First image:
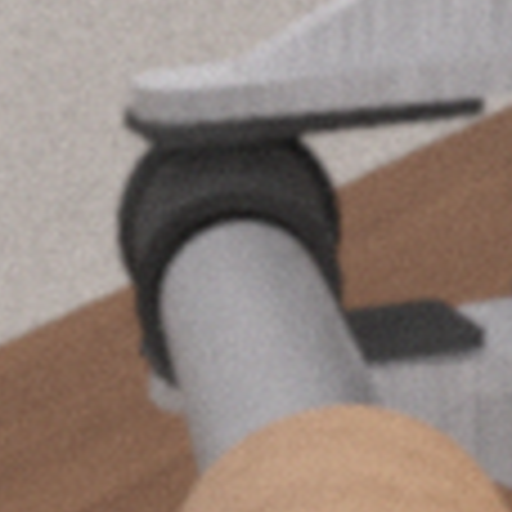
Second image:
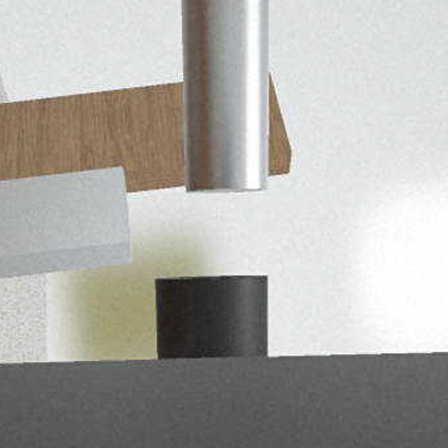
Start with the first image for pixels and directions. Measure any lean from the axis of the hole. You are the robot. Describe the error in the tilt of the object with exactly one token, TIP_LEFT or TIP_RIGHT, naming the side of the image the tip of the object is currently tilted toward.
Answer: TIP_LEFT
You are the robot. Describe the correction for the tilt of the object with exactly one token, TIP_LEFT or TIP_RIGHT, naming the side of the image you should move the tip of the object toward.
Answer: TIP_RIGHT
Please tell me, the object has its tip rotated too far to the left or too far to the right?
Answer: Too far to the left.
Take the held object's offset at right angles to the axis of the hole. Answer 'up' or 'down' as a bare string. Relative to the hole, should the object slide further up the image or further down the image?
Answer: down
